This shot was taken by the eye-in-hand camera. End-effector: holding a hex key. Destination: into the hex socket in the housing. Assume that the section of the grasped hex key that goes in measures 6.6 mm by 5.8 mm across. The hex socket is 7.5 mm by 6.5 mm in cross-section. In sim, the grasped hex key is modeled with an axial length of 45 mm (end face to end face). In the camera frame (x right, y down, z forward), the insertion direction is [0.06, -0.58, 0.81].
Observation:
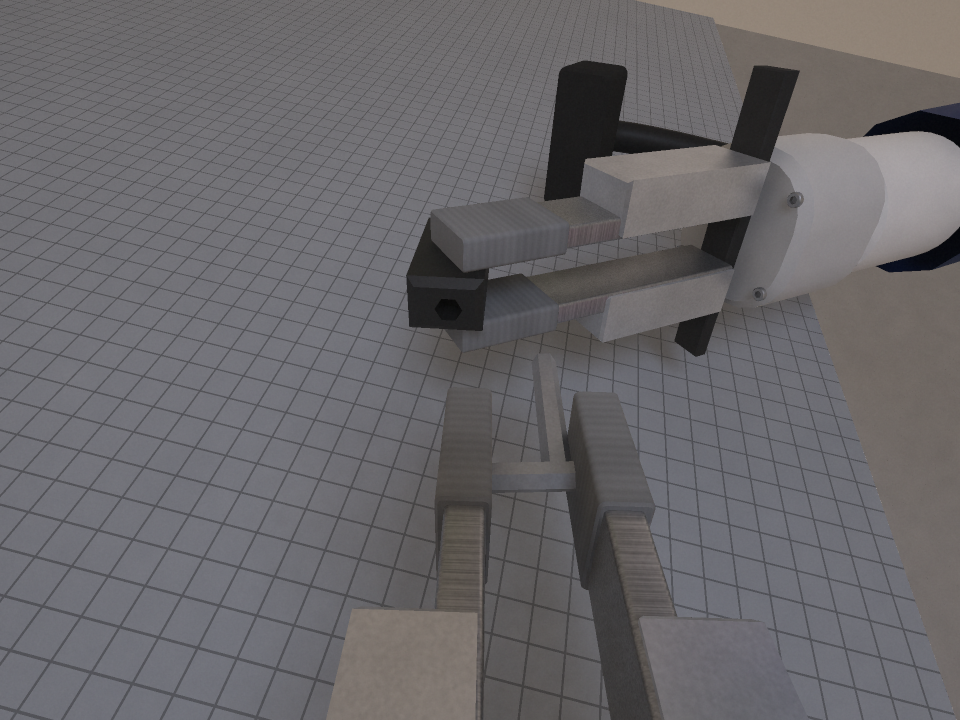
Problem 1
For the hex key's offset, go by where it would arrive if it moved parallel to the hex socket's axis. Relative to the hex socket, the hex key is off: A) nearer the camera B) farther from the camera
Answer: B
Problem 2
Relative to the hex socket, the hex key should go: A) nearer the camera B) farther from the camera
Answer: A
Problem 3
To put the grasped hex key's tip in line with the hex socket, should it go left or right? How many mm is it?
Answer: Left, 26.7 mm
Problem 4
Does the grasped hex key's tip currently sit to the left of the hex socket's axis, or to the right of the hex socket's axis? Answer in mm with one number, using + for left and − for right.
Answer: -26.7
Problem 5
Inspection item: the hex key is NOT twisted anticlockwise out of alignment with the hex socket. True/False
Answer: False
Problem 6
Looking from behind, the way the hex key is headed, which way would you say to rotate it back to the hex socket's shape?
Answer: Clockwise.
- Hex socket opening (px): (448, 309)
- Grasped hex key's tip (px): (543, 361)
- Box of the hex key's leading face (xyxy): [532, 352, 554, 369]
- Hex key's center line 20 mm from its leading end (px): (549, 409)
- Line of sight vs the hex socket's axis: 31°
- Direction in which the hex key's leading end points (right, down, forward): [0.02, -0.59, 0.81]
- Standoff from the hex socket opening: 2.2 mm
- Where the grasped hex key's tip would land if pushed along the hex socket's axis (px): (543, 356)
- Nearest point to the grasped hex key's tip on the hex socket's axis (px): (447, 314)
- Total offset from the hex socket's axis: 29.7 mm
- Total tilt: 2°
